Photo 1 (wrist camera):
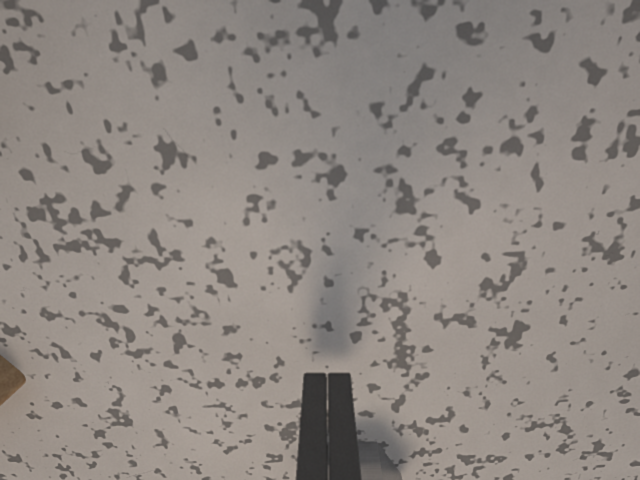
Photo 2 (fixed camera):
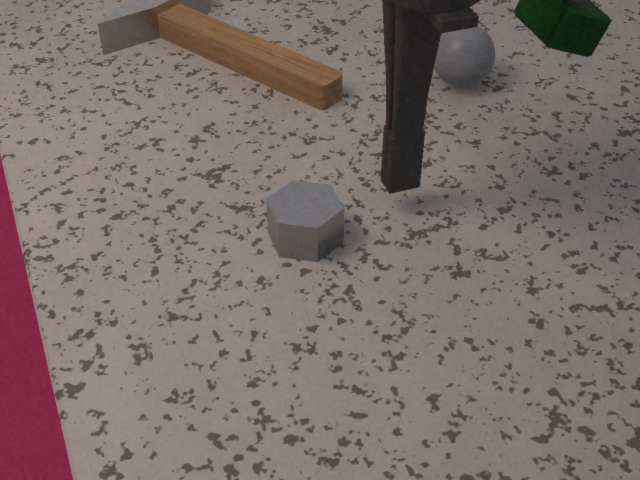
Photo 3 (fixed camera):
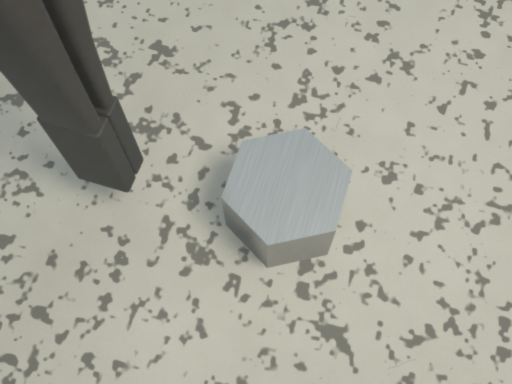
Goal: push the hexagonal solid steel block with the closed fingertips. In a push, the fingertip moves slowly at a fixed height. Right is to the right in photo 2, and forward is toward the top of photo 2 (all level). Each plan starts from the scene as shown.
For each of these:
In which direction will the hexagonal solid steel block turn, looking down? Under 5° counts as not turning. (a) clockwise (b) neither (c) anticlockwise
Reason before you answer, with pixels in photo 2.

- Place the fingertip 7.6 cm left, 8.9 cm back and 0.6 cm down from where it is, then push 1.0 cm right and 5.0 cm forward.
Center of mass: (305, 220)
Path: (264, 298) to (286, 235)
Looking along the push, its line passes 0.8 cm left of the center of mass.
Pushing on the left turns it clockwise.
Answer: a

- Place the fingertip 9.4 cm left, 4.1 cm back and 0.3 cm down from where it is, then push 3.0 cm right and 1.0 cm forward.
Center of mass: (305, 220)
Path: (236, 233) to (290, 221)
The line of the push goes through the center of mass.
That leaves almost no lever to turn it.
Answer: b

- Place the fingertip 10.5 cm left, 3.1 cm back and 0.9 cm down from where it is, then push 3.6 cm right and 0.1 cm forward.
Center of mass: (305, 220)
Path: (218, 230) to (281, 228)
The line of the push goes through the center of mass.
That leaves almost no lever to turn it.
Answer: b
